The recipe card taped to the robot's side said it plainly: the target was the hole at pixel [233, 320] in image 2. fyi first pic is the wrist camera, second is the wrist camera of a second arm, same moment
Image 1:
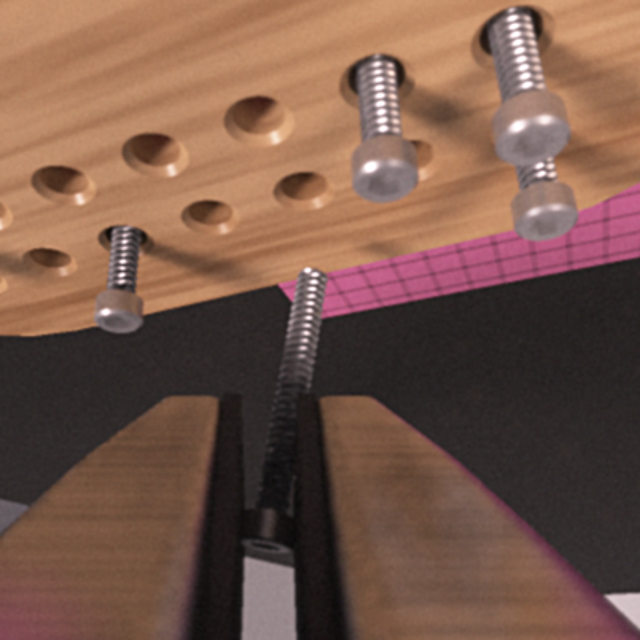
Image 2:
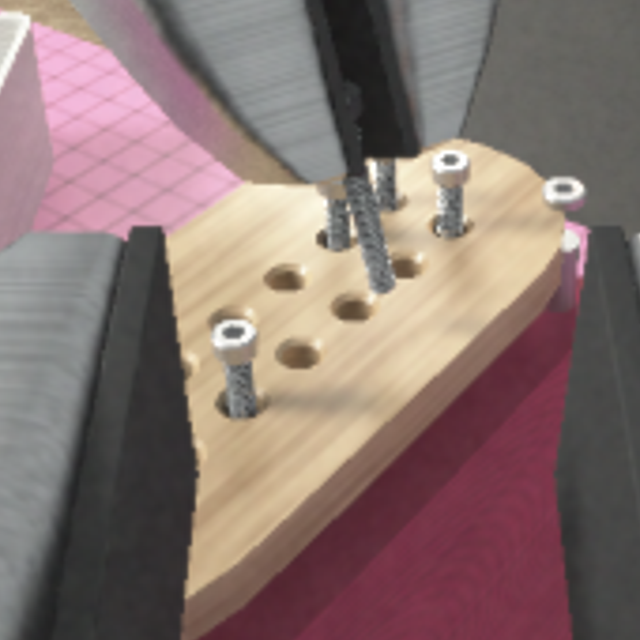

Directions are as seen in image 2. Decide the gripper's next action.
Tilt the held bolt's tail end 9 degrees right and 4 degrees away from the camera, pivoting on its leading end. Move the held bolt 16.9 mm left and 3.4 mm away from the camera. Then push it straight in.
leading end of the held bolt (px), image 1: (313, 275)
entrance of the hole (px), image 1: (155, 156)
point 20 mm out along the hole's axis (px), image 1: (137, 369)
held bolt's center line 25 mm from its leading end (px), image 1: (267, 537)
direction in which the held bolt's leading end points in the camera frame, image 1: [0.18, -0.89, 0.42]
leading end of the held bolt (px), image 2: (383, 286)
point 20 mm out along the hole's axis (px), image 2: (216, 171)
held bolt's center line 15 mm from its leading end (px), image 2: (356, 178)
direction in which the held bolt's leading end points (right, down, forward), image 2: [0.19, 0.80, 0.58]
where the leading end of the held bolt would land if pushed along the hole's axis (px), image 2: (384, 328)
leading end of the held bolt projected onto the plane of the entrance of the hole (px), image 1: (311, 224)
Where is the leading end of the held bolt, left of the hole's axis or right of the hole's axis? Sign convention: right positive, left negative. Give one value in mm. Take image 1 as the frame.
14.5
